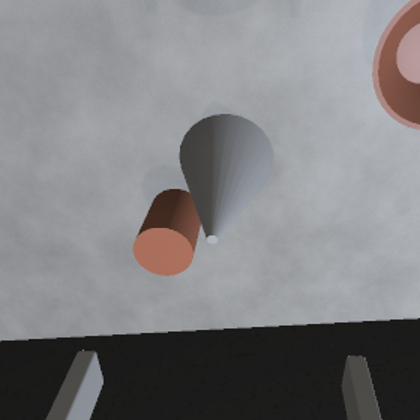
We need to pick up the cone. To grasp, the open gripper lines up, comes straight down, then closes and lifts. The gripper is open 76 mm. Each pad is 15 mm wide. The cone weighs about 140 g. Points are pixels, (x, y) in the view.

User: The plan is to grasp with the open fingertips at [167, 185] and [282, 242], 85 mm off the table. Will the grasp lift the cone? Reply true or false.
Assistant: true
